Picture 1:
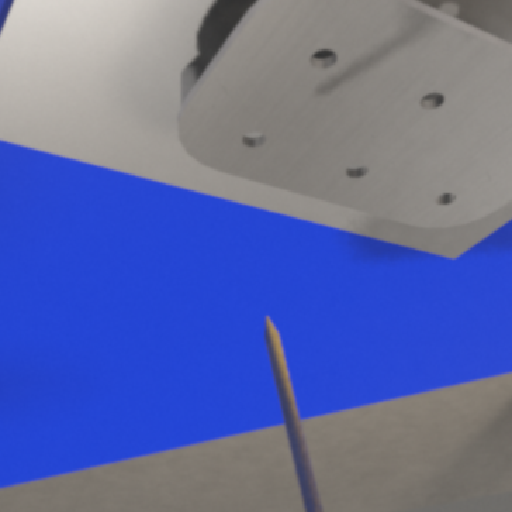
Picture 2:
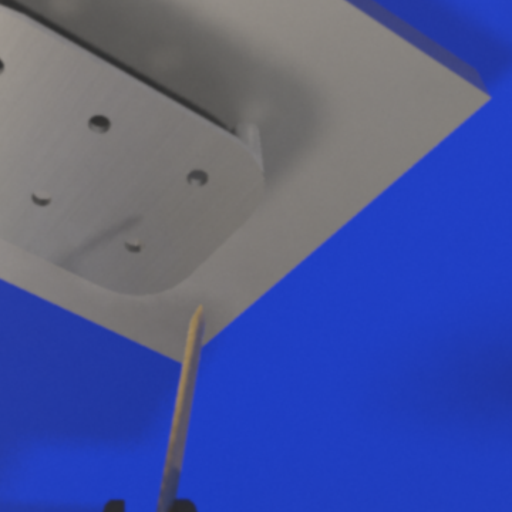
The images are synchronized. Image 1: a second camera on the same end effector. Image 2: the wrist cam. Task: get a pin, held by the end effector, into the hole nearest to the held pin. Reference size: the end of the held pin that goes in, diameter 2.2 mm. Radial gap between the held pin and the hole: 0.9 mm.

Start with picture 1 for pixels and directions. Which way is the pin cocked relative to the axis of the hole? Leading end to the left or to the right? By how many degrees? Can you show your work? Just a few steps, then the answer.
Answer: Leading end at [266, 316]
20 mm back along its center line: [298, 446]
If it were straight, that would be at [276, 452]
The difference has a component of 22.0 px to the right
At about 7.48 px/mm, that's 22.0 / 7.48 = 2.9 mm
Its tail end leans asin(2.9 / 20) = 8° that way, so its leading end points to the left
Final answer: Left, 8 degrees
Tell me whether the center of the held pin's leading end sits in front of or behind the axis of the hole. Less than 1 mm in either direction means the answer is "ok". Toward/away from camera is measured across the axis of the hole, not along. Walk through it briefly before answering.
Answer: Picture 1: leading end at [266, 316], hole at [254, 139]
Picture 2: leading end at [201, 305], hole at [197, 178]
Let g be the gap along the axis, d the offset away from picture 1's camera, and s the offset to the right in picture 1
s ≈ 0.0 mm
In picture 1 it looks 26.2 mm out along the axis: 0.78 g + 0.62 d = 26.2
In picture 2 it looks 19.5 mm out along the axis: 0.64 g - 0.77 d - 0.07 s = 19.5
Solving: g = 32.3 mm, d = 1.6 mm
Final answer: Behind
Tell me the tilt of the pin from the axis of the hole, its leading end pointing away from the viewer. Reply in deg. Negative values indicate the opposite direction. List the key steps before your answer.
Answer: If it were straight, the pin would be seen about 64° from end-on
It's seen about 62° from end-on
Its tail end leans 64 - 62 = 2° toward the viewer, so its leading end points away from the viewer
Final answer: 2
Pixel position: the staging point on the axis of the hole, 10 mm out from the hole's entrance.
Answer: [257, 187]
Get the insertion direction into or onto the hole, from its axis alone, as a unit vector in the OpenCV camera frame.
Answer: [-0.09, -0.82, 0.57]
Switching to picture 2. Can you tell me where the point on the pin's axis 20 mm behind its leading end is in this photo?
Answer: [180, 420]
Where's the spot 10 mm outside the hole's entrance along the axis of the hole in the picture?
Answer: [198, 214]
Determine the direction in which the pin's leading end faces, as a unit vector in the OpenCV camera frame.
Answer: [0.22, -0.63, 0.74]
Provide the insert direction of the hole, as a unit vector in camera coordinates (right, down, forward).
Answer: [0.08, -0.61, 0.79]
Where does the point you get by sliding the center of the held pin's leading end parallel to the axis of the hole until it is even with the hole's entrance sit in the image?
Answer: [198, 172]
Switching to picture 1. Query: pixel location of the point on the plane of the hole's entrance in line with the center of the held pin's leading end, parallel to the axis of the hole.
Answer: [254, 144]
